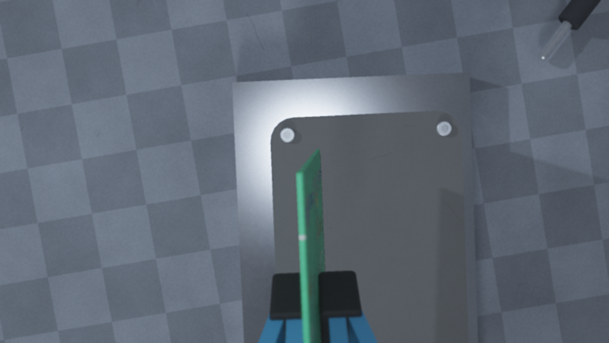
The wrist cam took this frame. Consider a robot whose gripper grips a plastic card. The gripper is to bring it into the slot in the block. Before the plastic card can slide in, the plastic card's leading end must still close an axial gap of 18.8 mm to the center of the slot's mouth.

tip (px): (322, 245)
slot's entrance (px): (321, 244)
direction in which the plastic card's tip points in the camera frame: [0.05, -0.07, 1.00]
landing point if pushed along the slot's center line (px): (321, 236)
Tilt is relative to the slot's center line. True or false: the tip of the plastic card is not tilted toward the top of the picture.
False
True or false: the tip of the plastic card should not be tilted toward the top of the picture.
True
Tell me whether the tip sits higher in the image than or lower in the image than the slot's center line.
higher
